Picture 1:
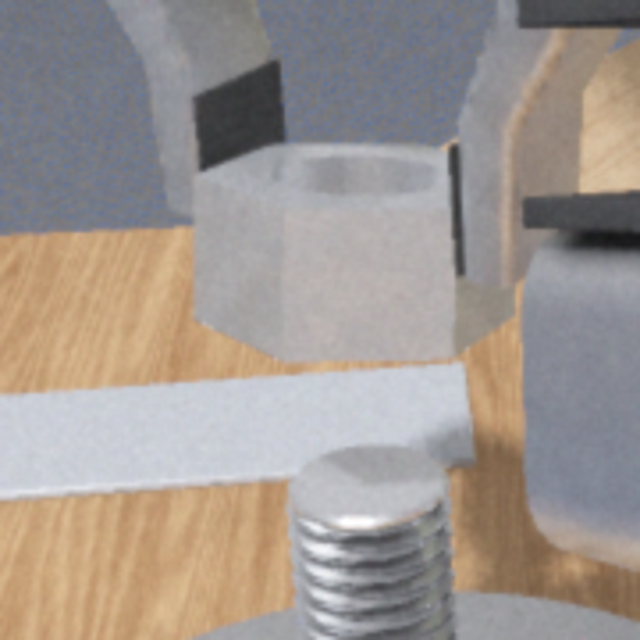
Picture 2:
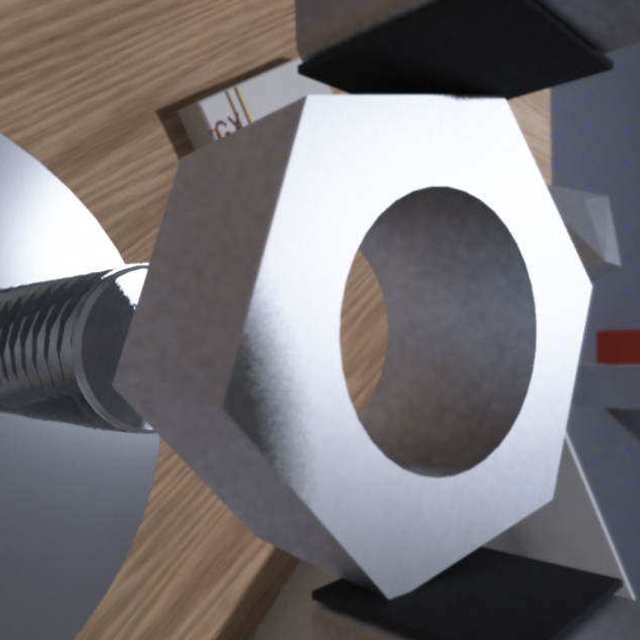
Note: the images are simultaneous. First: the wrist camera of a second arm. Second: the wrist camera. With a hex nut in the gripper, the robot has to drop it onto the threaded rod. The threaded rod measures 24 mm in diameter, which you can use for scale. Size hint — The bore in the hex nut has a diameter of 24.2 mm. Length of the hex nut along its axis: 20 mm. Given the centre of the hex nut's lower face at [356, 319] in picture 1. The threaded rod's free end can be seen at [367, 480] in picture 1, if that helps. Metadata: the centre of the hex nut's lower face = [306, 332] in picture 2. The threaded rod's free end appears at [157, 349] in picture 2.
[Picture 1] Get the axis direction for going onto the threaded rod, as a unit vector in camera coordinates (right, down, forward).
[0.04, 0.93, 0.35]
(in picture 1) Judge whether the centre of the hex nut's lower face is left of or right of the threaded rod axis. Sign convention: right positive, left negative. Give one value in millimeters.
0.1
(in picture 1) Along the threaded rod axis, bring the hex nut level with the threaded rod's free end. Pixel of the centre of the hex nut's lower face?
[368, 489]
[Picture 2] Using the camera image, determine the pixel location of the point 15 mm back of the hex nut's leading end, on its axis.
[405, 332]
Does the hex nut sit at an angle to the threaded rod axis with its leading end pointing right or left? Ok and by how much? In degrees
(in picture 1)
5 degrees left
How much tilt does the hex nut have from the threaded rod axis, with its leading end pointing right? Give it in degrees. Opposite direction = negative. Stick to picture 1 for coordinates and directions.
-5
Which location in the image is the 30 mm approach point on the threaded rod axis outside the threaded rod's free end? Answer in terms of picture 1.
[353, 288]
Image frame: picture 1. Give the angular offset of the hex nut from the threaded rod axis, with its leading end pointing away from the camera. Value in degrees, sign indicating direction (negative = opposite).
-8
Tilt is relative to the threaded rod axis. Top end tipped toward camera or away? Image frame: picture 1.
away
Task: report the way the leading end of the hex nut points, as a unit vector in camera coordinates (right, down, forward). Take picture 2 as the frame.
[-0.60, -0.02, 0.80]
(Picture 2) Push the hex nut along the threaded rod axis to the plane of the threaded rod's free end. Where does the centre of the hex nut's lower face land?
[169, 336]
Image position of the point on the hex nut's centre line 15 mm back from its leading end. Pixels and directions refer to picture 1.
[358, 213]
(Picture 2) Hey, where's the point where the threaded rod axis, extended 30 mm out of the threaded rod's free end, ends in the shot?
[318, 348]
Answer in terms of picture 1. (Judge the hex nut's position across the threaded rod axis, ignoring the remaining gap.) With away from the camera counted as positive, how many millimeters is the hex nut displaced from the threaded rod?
-2.6 mm
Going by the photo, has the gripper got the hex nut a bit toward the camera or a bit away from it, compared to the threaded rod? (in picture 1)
A bit toward the camera, 2.6 mm.
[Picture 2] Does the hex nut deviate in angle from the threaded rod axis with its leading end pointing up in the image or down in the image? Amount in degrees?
1 degree up
